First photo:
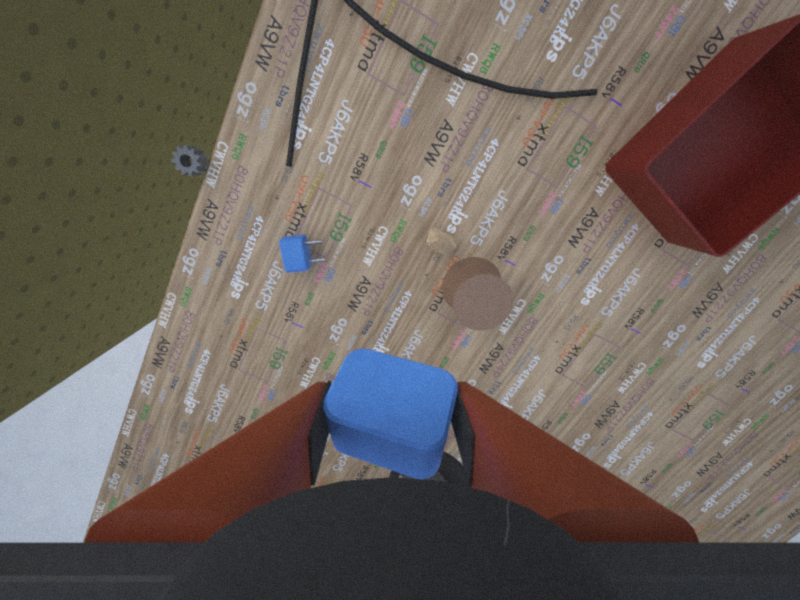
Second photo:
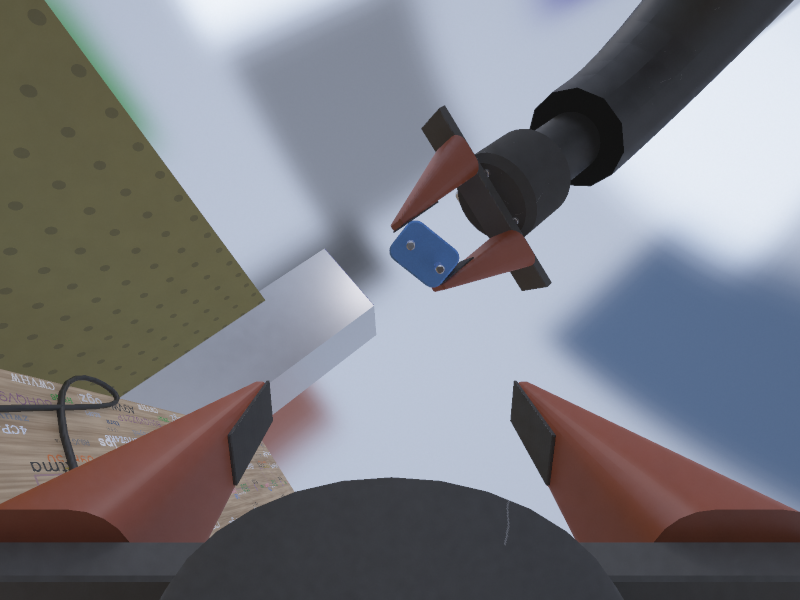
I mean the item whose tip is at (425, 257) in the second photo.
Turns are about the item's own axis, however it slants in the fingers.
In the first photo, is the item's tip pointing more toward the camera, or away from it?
Away
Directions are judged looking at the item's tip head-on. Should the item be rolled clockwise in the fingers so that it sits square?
Yes
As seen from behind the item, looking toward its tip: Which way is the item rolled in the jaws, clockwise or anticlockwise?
Clockwise
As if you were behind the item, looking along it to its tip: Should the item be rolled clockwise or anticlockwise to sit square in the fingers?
Anticlockwise
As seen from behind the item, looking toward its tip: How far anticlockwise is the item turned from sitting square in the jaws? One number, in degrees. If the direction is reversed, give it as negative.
-18
